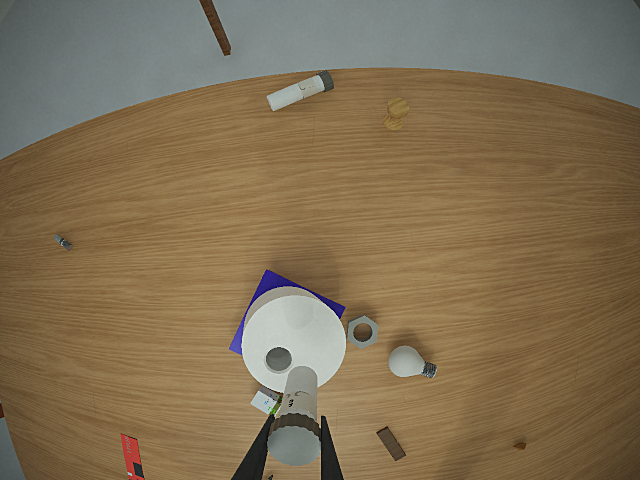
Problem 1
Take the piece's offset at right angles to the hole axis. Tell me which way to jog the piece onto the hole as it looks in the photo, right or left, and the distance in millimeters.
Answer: Left, 14.0 millimeters
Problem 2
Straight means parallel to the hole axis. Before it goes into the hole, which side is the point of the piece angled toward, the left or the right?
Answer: It's angled toward the right.
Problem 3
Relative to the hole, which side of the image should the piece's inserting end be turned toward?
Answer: Left
